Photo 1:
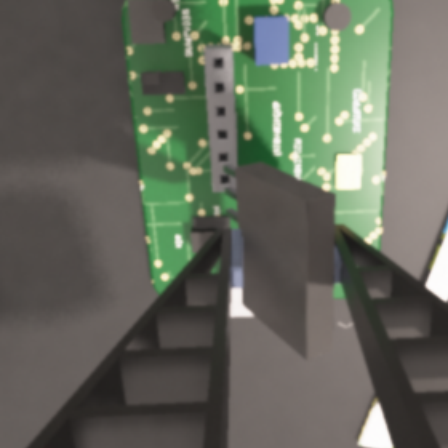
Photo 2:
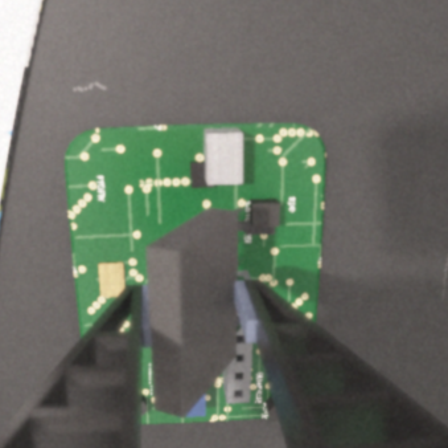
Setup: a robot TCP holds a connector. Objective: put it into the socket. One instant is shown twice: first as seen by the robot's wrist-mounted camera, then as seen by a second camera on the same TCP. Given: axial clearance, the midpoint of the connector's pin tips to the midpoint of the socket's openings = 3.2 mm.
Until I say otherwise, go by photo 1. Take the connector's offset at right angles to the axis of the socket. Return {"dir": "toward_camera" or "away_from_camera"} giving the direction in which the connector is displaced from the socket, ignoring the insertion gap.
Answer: {"dir": "away_from_camera"}
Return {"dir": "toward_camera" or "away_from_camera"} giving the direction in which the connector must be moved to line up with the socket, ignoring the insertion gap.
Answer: {"dir": "toward_camera"}
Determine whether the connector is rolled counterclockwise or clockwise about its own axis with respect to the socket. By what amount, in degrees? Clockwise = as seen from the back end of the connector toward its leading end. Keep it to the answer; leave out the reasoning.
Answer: 0 degrees
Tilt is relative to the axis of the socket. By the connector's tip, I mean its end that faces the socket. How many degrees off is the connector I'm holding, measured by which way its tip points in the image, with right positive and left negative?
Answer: -29°
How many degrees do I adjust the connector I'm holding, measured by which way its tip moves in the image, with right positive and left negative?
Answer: 29°
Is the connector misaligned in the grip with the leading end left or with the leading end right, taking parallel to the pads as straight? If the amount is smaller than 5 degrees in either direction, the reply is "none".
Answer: left
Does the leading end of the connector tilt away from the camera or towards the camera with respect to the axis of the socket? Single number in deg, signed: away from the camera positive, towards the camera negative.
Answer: 4
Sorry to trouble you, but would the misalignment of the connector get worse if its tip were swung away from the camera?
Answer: Yes
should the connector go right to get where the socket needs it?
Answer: no
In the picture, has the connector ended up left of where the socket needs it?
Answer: No
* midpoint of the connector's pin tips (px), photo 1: [229, 222]
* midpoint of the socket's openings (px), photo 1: [221, 123]
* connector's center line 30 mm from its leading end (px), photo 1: [307, 272]
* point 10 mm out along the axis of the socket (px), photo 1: [220, 134]
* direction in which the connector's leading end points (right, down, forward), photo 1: [-0.51, -0.31, 0.80]
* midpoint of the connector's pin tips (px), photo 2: [241, 268]
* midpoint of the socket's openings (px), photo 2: [240, 349]
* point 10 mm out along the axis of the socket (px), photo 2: [246, 371]
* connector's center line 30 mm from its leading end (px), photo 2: [176, 327]
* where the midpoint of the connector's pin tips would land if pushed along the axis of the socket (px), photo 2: [239, 263]
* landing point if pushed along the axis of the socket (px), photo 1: [229, 217]
